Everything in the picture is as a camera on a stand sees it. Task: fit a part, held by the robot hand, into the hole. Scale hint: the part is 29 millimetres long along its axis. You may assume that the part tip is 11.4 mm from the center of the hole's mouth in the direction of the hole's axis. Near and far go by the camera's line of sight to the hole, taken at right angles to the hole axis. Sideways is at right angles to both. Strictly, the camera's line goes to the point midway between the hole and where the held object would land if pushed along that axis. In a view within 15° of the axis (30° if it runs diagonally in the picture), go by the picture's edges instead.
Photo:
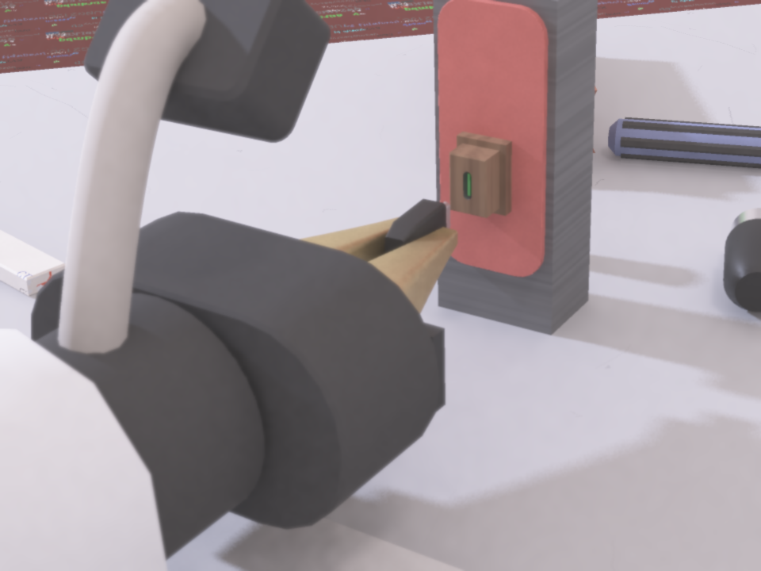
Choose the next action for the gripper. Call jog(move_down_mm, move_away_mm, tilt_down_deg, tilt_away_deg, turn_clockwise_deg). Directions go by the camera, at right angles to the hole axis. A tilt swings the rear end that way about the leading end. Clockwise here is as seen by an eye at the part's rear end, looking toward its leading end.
jog(-3.3, -3.1, -2, 1, 0)
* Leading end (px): (446, 215)
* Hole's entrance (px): (467, 185)
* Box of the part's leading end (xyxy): [442, 201, 450, 228]
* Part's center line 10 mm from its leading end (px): (429, 229)
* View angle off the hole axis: 37°
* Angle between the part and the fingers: 4°
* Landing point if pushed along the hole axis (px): (467, 200)
